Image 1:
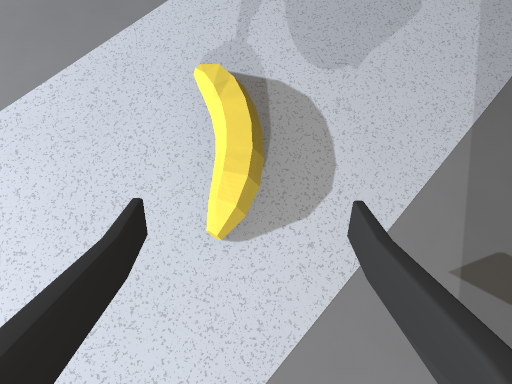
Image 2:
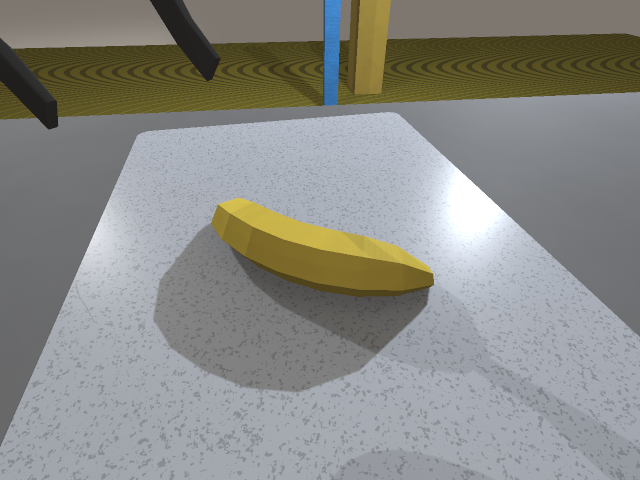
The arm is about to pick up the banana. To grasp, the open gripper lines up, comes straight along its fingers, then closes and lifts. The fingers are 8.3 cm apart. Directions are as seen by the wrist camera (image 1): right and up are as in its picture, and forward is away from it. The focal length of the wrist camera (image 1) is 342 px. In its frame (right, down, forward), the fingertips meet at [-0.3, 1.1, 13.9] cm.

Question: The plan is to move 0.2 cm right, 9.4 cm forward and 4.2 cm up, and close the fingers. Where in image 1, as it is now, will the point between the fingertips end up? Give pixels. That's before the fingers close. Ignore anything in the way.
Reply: [255, 145]

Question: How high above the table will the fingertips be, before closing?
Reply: 1.2 cm

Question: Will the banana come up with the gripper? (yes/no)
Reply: yes

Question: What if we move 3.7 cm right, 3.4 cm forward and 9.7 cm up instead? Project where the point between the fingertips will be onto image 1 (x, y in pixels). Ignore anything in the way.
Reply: [323, 20]

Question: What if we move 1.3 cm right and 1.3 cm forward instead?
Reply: [278, 216]

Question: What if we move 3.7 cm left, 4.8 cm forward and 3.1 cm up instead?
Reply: [182, 155]

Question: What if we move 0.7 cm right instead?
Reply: [266, 218]
